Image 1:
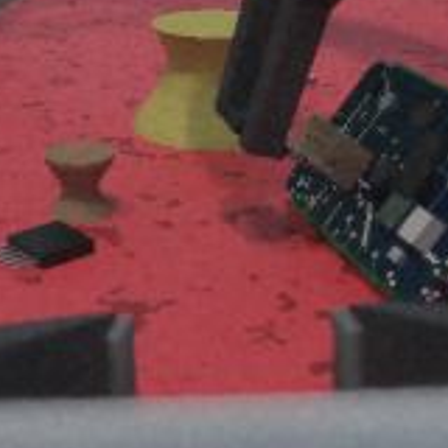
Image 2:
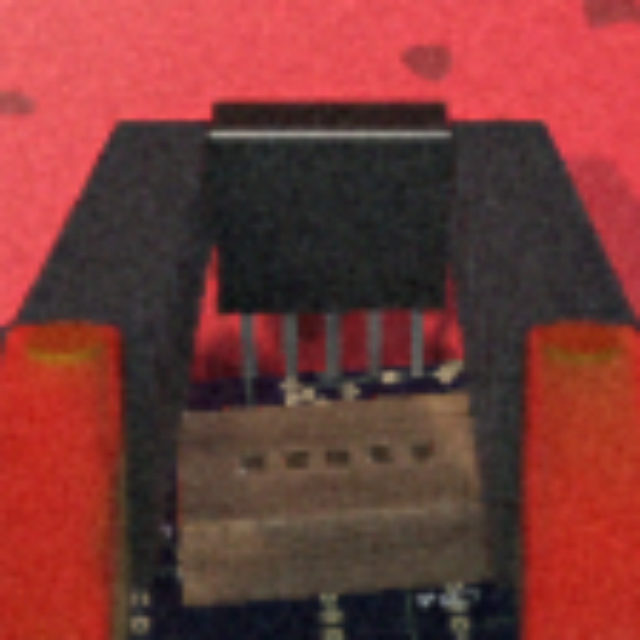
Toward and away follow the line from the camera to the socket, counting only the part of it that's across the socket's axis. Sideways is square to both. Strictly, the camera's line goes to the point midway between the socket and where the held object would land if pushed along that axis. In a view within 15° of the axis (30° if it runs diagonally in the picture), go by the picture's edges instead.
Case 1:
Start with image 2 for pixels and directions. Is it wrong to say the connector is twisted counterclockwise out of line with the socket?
Yes
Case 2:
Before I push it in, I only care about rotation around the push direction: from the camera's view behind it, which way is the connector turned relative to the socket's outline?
Clockwise
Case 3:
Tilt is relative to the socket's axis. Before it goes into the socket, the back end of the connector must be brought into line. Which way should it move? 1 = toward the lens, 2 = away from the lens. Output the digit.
1
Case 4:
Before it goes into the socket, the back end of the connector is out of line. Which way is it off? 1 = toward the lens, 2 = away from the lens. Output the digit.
2
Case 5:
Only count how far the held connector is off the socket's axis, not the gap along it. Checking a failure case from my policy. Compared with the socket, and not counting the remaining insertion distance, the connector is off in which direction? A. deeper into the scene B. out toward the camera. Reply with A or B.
A
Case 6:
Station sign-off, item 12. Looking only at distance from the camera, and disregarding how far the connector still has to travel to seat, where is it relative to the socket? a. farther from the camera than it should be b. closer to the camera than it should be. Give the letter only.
a
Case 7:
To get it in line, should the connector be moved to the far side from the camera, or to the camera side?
To the camera side, 6.5 mm.
